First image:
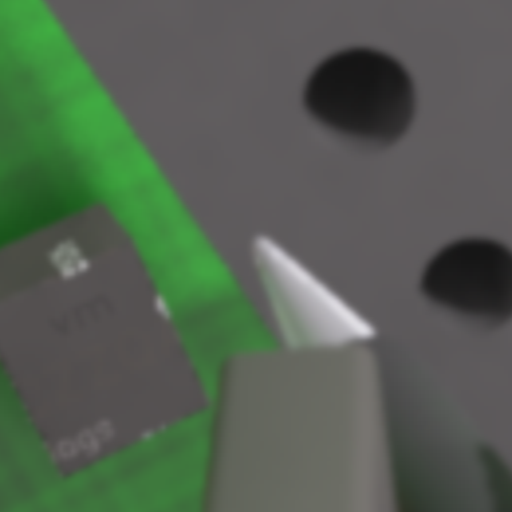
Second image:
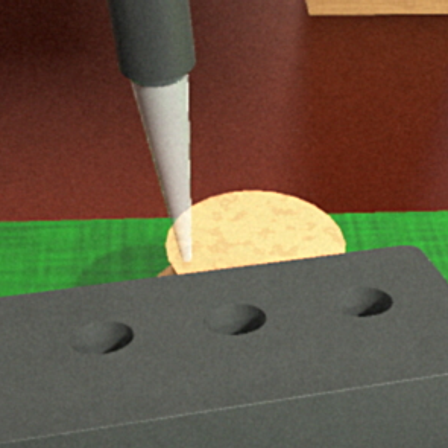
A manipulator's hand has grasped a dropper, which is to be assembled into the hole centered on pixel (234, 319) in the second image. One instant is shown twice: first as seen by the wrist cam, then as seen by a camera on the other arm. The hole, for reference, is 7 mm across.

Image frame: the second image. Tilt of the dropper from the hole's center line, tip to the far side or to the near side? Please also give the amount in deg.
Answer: Far side, 10°
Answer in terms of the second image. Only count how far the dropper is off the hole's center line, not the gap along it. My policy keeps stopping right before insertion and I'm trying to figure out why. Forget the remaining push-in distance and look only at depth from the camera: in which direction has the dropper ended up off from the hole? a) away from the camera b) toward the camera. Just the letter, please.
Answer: a
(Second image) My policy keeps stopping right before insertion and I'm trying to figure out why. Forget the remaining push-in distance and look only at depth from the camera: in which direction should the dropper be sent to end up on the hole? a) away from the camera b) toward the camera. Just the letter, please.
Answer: b
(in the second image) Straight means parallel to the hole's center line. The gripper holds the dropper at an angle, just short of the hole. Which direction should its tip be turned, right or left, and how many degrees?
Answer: Left, 2 degrees
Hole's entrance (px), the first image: (359, 102)
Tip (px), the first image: (260, 247)
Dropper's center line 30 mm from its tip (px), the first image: (409, 457)
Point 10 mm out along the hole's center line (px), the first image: (378, 163)
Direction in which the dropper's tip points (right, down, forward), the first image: [-0.39, -0.46, 0.79]
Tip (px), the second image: (186, 258)
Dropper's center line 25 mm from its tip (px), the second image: (153, 39)
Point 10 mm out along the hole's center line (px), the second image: (229, 233)
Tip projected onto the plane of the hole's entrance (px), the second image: (189, 284)
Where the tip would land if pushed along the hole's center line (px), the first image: (256, 226)
